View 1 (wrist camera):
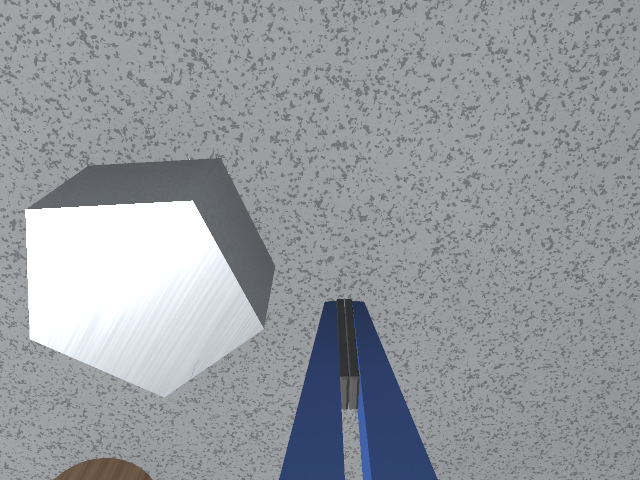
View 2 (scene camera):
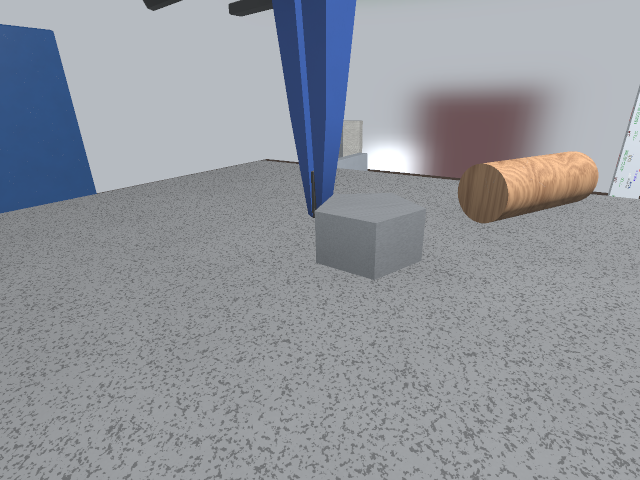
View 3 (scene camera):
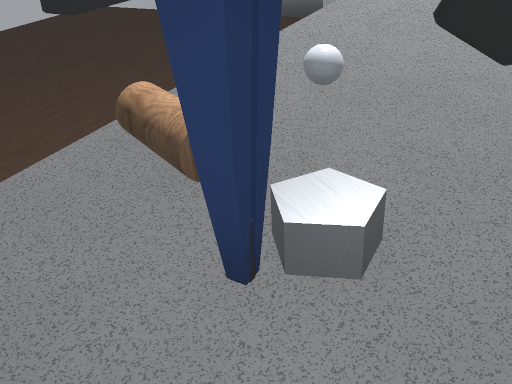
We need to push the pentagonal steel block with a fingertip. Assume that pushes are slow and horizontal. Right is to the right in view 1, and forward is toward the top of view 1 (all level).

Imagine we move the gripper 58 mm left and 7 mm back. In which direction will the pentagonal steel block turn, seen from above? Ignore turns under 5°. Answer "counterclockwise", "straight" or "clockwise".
clockwise

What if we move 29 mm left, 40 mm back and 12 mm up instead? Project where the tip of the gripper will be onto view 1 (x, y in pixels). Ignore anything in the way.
[244, 447]
